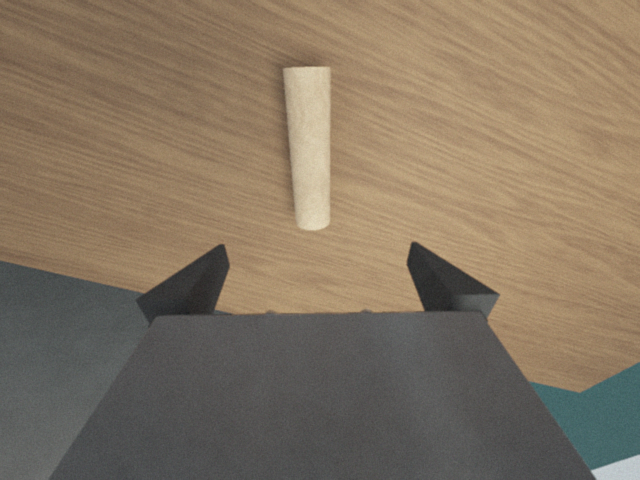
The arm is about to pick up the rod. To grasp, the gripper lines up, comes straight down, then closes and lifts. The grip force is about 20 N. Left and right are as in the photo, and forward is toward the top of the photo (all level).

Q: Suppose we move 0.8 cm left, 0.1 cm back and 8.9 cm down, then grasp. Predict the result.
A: The fingers miss it, and close on air.

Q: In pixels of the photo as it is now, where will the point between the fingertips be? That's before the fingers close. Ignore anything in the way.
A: [308, 191]

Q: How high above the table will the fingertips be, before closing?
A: 4.7 cm

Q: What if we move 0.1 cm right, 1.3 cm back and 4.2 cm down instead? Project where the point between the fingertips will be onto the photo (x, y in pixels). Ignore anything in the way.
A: [318, 233]

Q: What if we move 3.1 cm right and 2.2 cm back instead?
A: [370, 283]

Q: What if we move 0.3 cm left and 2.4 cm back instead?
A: [312, 286]

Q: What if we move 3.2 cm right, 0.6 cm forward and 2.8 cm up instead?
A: [391, 280]
